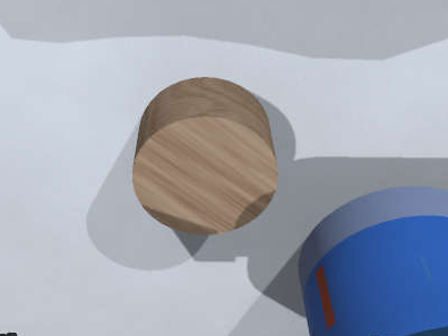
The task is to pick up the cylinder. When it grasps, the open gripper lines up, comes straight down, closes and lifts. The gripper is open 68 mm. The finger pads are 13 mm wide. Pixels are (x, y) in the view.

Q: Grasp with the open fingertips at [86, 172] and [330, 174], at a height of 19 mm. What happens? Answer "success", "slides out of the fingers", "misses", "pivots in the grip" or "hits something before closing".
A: success
